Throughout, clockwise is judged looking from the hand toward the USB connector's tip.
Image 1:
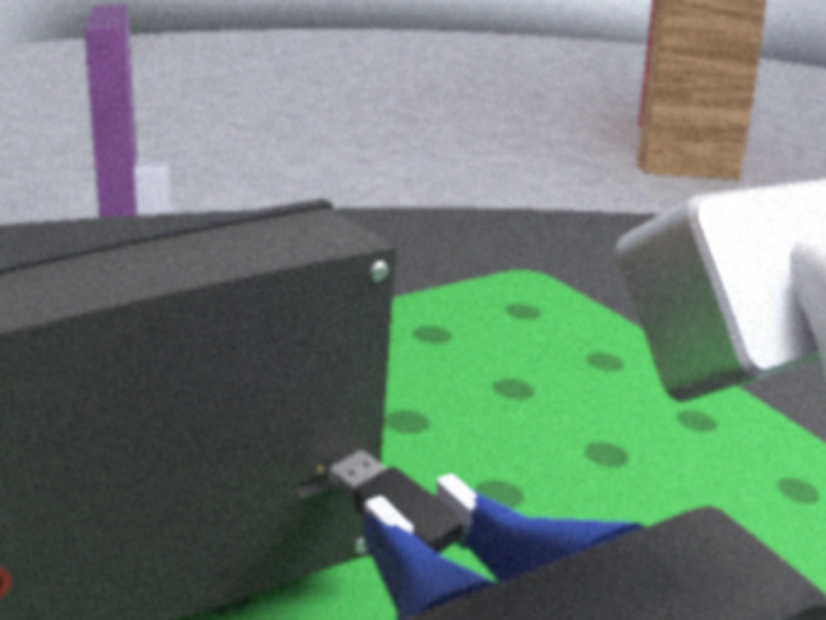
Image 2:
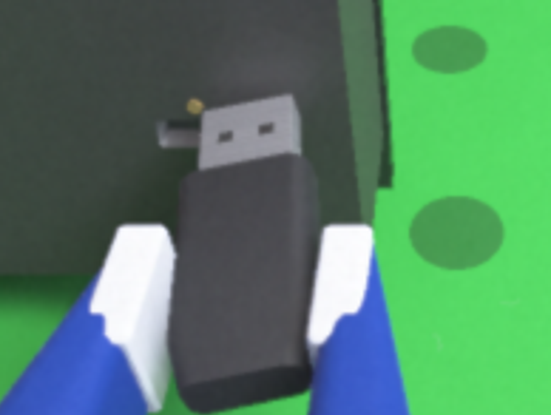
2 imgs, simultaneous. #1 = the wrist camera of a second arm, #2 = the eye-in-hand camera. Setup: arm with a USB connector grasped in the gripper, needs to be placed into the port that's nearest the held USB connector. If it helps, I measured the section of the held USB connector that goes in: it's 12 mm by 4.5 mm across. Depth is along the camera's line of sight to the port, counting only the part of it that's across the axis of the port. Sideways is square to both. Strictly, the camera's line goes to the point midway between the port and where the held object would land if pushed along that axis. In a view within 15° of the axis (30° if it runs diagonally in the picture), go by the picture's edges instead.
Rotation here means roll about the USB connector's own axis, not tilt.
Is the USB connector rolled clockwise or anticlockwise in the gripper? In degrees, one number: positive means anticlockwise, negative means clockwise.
6.7
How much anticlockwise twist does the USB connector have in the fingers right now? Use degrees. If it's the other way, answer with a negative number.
6.7
